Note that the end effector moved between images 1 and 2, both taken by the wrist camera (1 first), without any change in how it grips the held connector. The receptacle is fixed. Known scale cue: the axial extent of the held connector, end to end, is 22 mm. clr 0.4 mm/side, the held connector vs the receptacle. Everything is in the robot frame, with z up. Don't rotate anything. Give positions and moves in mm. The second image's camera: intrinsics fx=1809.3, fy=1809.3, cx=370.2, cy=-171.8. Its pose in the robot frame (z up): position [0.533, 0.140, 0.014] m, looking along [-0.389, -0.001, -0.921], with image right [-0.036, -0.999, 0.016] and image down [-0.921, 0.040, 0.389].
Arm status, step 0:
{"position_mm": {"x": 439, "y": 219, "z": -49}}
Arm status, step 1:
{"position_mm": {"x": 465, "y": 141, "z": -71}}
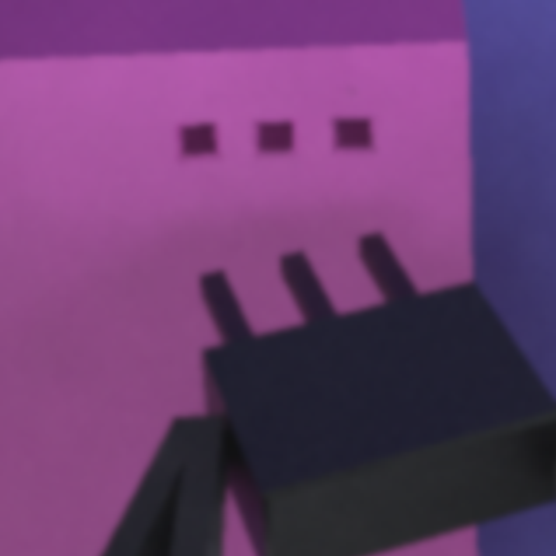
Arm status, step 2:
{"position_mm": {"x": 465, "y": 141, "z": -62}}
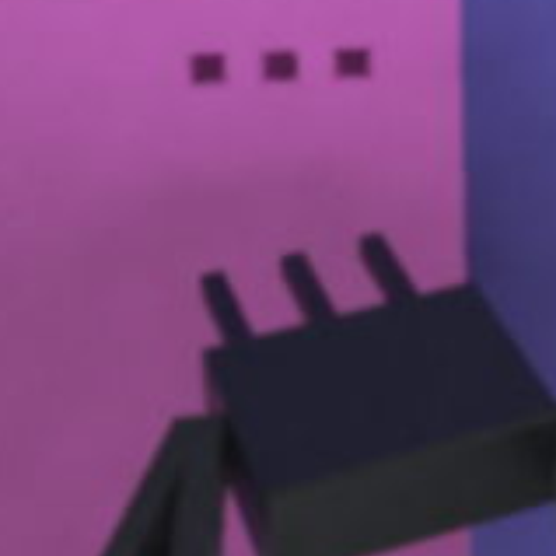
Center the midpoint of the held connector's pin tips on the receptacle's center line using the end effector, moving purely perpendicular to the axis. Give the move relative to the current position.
{"x": 3, "y": 1, "z": 0}

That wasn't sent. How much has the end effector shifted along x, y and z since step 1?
{"x": 0, "y": 0, "z": 9}

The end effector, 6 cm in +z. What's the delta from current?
{"x": 0, "y": 0, "z": 60}
